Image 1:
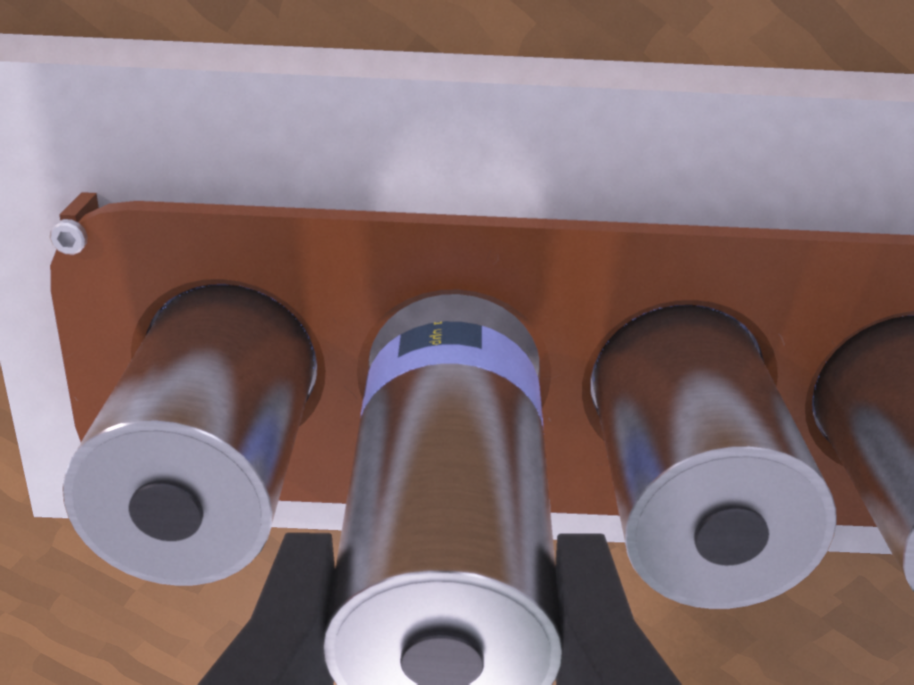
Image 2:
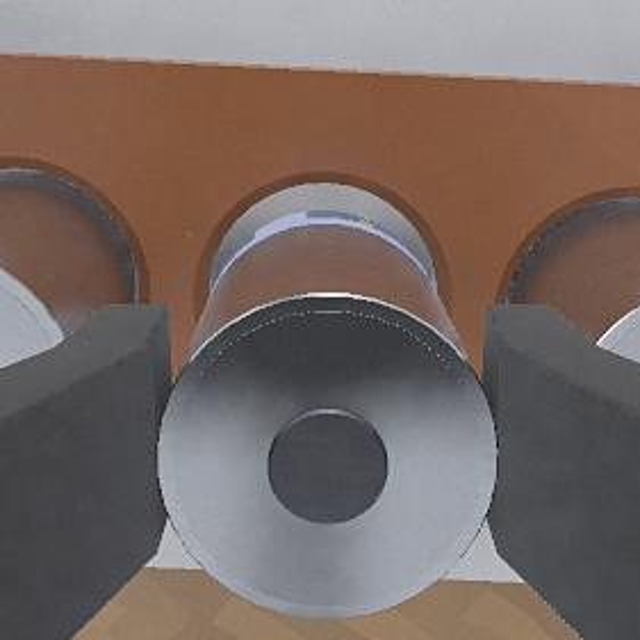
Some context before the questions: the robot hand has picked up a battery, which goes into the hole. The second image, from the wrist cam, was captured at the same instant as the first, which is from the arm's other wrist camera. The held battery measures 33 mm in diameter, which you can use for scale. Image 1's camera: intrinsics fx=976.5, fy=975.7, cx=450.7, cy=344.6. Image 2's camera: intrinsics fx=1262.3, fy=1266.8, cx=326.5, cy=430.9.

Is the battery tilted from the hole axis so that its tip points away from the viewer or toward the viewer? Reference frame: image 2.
Away

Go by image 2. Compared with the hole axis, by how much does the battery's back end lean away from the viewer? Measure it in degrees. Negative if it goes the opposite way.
-4

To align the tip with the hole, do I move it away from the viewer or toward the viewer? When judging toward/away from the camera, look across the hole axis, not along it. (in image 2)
Toward
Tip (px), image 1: [452, 393]
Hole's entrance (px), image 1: [453, 376]
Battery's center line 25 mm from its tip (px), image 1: [449, 482]
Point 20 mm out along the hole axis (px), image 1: [451, 434]
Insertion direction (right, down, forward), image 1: [0.02, -0.49, 0.87]
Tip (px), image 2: [323, 327]
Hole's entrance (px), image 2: [322, 302]
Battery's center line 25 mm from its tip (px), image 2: [324, 370]
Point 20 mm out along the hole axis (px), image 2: [322, 342]
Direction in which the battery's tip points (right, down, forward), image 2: [-0.01, -0.29, 0.96]
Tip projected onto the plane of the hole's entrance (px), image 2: [323, 310]
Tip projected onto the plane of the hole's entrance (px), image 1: [453, 371]

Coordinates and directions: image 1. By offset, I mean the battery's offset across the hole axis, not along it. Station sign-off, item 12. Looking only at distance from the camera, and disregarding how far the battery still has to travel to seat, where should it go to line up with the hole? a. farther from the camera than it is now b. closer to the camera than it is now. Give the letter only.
a
